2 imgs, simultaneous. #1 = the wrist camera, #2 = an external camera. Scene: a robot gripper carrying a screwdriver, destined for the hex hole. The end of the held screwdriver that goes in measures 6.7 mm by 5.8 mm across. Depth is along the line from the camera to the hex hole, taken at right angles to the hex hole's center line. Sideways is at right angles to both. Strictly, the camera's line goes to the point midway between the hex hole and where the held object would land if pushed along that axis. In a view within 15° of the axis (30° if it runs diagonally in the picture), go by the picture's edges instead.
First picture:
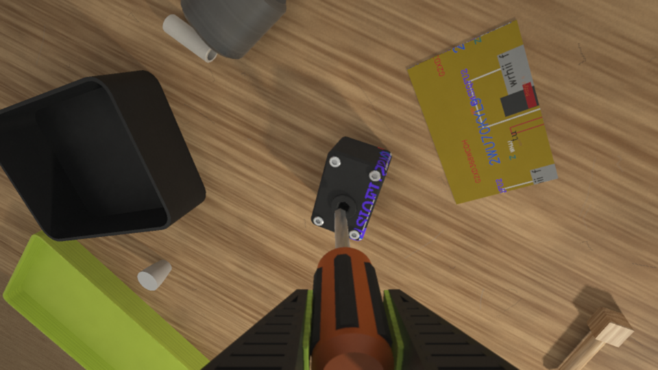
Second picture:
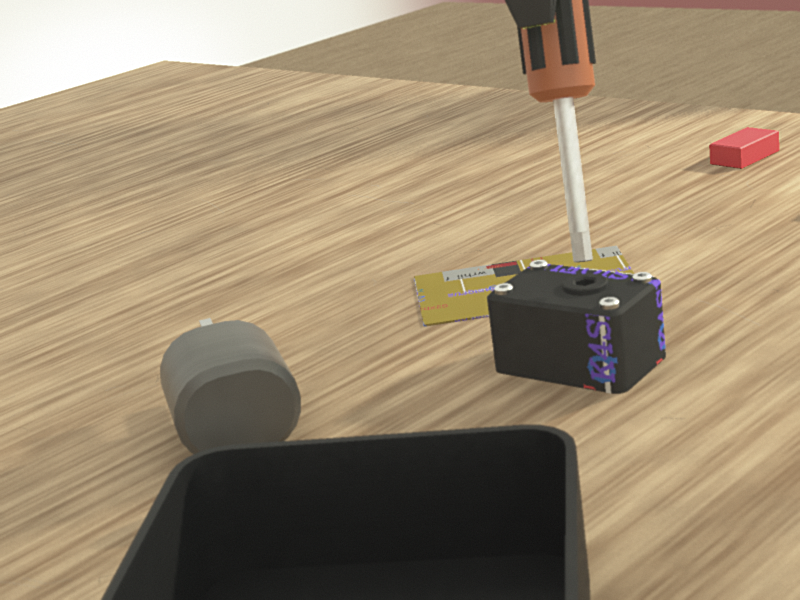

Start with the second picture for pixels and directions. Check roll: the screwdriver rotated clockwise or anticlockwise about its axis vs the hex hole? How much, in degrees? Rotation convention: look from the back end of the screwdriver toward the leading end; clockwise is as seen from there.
15.2 degrees anticlockwise
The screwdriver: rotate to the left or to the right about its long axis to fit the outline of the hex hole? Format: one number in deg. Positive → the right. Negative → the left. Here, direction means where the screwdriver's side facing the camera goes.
-15.2
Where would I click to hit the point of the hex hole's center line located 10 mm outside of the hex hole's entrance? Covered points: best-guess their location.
[582, 253]
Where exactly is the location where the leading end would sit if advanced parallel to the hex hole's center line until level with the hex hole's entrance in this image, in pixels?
[585, 281]
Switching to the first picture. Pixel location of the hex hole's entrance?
[343, 207]
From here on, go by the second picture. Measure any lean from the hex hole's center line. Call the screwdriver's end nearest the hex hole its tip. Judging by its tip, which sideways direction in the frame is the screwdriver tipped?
Right
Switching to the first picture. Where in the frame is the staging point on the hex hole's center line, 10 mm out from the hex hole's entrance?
[338, 215]
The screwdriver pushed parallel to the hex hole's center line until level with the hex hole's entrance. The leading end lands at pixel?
[343, 207]
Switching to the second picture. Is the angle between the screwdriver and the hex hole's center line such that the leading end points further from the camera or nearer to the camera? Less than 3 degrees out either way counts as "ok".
nearer
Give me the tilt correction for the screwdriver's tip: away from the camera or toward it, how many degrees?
Away from the camera, 17.3°
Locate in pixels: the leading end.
[583, 261]
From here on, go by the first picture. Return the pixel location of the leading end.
[340, 213]
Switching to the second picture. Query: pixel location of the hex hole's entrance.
[584, 281]
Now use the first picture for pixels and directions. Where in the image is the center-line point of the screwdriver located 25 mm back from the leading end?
[341, 234]
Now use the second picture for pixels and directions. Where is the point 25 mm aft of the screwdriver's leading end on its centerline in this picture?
[573, 186]
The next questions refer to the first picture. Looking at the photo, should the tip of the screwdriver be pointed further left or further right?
It should be pointed further right.
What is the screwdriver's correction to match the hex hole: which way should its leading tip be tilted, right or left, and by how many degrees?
Right, 12.1 degrees
